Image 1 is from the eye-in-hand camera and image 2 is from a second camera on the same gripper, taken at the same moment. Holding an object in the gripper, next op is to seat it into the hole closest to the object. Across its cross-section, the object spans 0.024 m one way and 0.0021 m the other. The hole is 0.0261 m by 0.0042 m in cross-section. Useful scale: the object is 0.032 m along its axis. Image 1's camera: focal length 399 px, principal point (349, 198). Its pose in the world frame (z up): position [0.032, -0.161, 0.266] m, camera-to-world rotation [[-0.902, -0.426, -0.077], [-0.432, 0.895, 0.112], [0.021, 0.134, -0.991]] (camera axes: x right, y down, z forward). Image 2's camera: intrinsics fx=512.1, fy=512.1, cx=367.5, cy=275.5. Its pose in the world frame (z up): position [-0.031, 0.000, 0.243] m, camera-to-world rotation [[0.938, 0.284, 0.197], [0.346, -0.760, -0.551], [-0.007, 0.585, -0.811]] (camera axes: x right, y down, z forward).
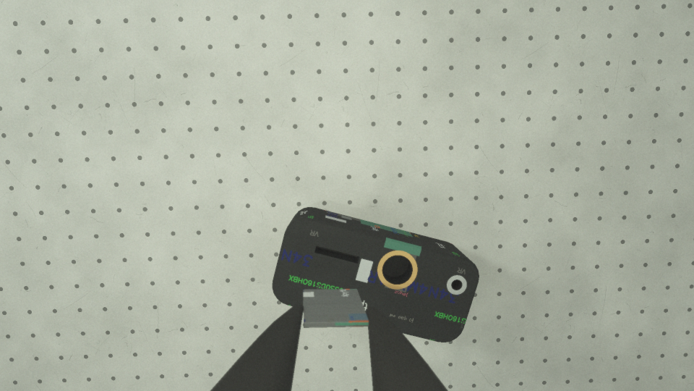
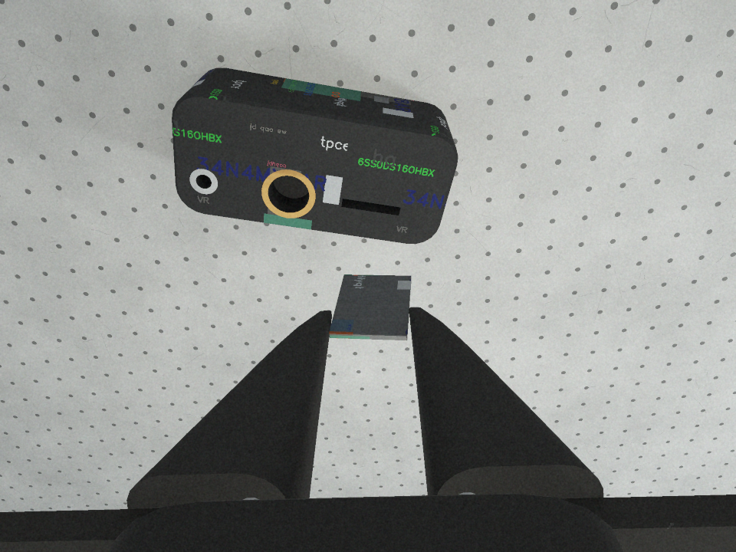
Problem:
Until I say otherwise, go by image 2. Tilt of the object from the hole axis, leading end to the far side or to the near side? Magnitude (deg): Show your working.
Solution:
If it were straight, the object would be seen about 36° from end-on
It's seen about 35° from end-on
Its tail end leans 36 - 35 = 1° to the near side, so its leading end points to the far side
So: 1 degree to the far side
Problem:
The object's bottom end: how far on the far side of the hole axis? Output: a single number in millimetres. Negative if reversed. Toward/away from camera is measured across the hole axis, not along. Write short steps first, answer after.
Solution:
Image 2: leading end at (377, 277), hole at (371, 207)
Image 1: leading end at (330, 291), hole at (337, 254)
Let g be the gap along the axis, d the offset away from image 2's camera, and s the offset to the right in image 2
s ≈ 2.4 mm
In image 2 it looks 24.7 mm out along the axis: 0.47 g + 0.88 d - 0.01 s = 24.7
In image 1 it looks 16.2 mm out along the axis: 0.27 g - 0.96 d - 0.04 s = 16.2
Solving: g = 55.3 mm, d = -1.4 mm
So: -1.4
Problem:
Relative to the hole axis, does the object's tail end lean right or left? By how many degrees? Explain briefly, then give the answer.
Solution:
Leading end at (377, 277)
30 mm back along its center line: (368, 332)
If it were straight, that would be at (378, 334)
The difference has a component of 9.9 px left
At about 3.24 px/mm, that's 9.9 / 3.24 = 3.1 mm
Its tail end leans asin(3.1 / 30) = 6° that way, so its leading end points right
So: 6 degrees left
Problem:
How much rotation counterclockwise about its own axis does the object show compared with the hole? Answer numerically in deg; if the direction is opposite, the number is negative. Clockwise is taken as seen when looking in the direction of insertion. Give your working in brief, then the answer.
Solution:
Across its leading end, its midline runs from (344, 276) to (411, 277)
Matched to the hole, that would run from (344, 270) to (410, 283)
So it's rolled about 13° counterclockwise
So: 13
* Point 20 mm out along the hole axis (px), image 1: (336, 265)
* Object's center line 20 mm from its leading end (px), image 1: (333, 310)
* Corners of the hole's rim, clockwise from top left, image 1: (316, 245), (359, 256), (357, 263), (314, 252)
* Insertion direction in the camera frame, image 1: [-0.02, -0.13, 0.99]
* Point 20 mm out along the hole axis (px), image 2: (370, 230)
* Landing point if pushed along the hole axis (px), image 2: (376, 204)
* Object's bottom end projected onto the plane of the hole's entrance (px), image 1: (332, 256)
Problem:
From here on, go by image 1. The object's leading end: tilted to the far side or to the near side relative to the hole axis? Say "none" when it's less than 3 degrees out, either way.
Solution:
none
